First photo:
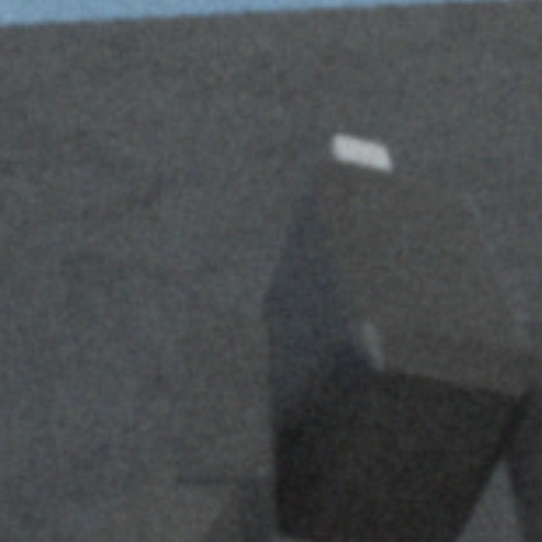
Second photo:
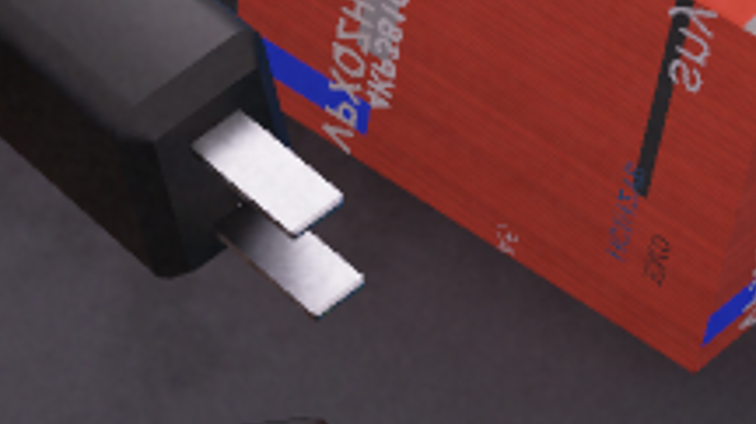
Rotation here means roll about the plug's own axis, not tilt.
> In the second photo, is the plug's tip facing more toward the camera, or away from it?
toward
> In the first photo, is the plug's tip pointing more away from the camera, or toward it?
away
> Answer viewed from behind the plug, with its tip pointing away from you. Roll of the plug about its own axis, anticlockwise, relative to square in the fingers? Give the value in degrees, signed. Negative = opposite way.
-17
